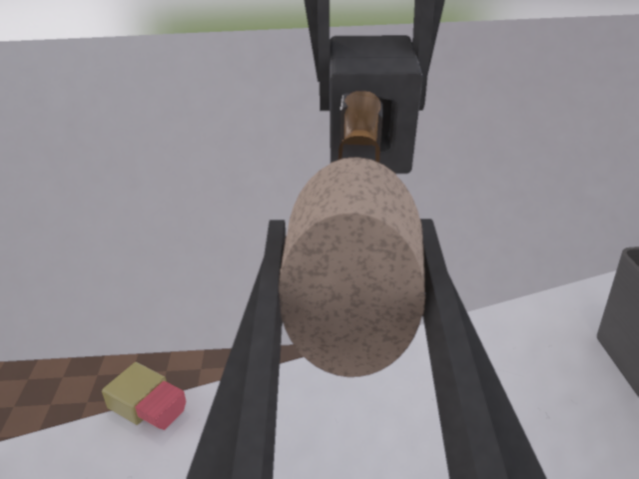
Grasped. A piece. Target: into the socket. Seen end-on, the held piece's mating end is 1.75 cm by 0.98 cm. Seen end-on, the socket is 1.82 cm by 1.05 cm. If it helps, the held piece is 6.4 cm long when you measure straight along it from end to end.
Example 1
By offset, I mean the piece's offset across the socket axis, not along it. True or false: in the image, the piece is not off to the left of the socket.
False
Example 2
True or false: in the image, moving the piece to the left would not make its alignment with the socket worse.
False
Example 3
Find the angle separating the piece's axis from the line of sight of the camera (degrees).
30°
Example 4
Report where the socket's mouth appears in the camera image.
x=373, y=127
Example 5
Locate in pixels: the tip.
x=361, y=116
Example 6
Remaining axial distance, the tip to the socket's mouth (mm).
1.9 mm
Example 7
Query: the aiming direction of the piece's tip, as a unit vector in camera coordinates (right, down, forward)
[0.08, -0.65, 0.75]
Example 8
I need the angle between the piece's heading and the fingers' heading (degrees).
5°
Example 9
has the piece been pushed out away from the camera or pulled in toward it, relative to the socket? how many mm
pulled in toward the camera, 4.7 mm
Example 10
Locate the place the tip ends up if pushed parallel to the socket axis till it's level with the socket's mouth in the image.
x=361, y=113
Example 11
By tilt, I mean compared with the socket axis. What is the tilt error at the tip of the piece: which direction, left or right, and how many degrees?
Right, 5°
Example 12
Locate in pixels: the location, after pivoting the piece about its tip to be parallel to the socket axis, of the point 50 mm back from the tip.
x=376, y=249
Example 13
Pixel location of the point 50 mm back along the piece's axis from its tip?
x=353, y=250
